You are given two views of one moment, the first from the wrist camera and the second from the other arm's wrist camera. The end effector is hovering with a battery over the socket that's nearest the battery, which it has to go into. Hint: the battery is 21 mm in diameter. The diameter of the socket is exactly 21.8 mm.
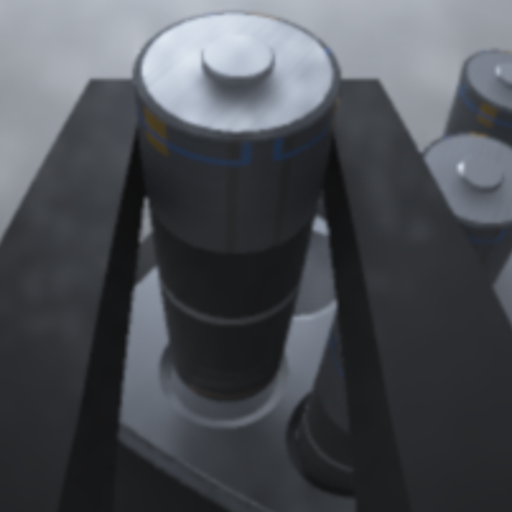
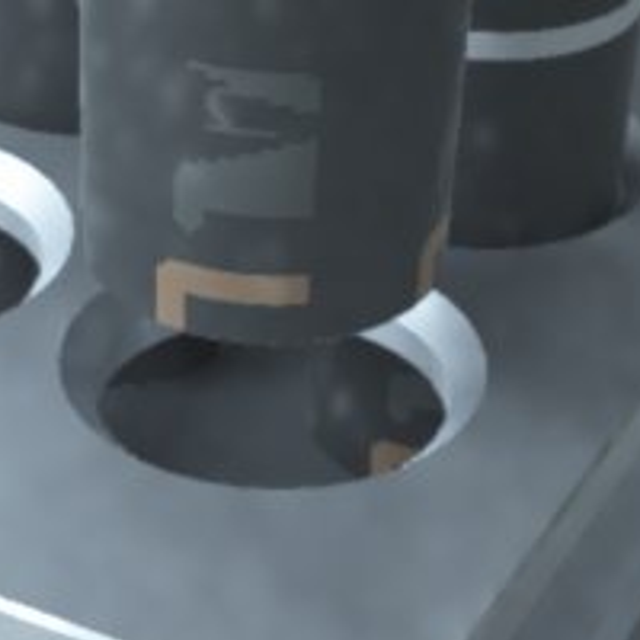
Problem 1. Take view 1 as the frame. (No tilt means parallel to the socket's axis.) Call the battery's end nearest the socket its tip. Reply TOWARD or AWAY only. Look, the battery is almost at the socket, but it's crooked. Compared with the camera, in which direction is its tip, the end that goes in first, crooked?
AWAY
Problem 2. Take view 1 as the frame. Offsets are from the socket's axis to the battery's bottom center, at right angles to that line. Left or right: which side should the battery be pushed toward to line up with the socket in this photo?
left
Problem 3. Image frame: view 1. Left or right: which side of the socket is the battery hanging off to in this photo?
right
